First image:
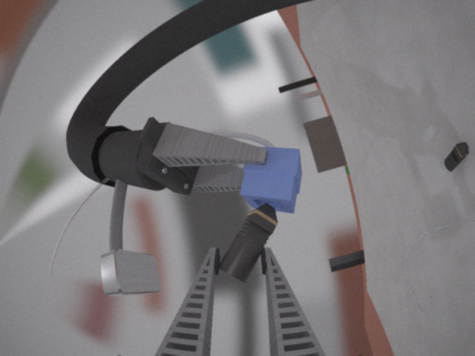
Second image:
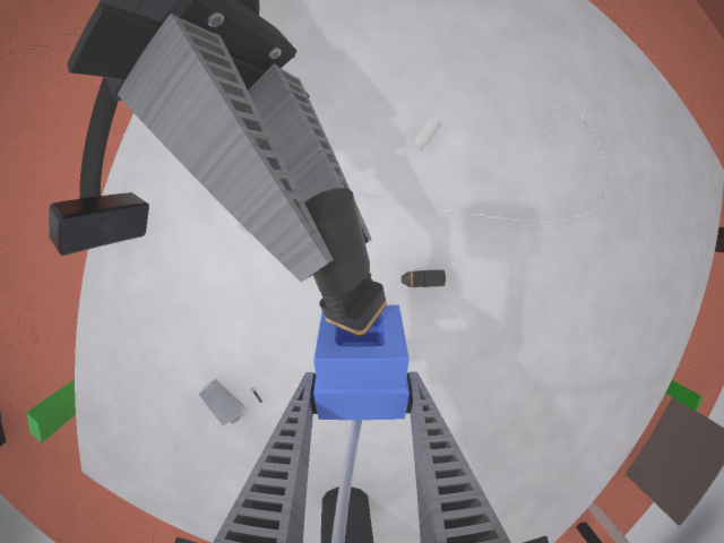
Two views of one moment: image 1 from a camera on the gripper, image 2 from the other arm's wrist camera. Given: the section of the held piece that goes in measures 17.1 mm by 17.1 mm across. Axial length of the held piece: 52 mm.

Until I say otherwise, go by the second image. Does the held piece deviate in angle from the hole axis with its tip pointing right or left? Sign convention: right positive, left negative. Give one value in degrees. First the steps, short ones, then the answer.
Tip at x=361, y=326
50 mm back along its center line: x=324, y=211
If it were straight, that would be at x=360, y=192
The difference has a component of 34.0 px left
At about 3.54 px/mm, that's 34.0 / 3.54 = 9.6 mm
Its tail end leans asin(9.6 / 50) = 11° that way, so its tip points right
Final answer: 11

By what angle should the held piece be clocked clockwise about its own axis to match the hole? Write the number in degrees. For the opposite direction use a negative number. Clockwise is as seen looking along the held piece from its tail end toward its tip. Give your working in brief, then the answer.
Across its tip, its midline runs from x=355, y=333 to x=366, y=319
Matched to the hole, that would run from x=361, y=334 to x=360, y=318
So it's rolled about 35° clockwise
Final answer: -35

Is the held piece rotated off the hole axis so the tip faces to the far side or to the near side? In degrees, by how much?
13° to the far side

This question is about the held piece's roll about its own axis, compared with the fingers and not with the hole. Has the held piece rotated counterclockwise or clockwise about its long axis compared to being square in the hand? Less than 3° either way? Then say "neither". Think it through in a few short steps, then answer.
Across its tip, its midline runs from x=355, y=333 to x=366, y=319
Square in the fingers, that would run from x=358, y=334 to x=363, y=318
So it's rolled about 20° clockwise
Final answer: clockwise
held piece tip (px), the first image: x=268, y=206
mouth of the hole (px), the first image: x=269, y=204
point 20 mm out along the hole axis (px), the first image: x=263, y=233
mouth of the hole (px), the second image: x=361, y=329
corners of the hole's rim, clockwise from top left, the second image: x=339, y=315, x=383, y=315, x=385, y=344, x=336, y=345
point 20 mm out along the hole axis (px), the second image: x=360, y=283
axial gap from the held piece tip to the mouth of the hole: 1.3 mm
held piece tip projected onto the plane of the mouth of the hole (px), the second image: x=361, y=329
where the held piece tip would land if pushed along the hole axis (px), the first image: x=269, y=204
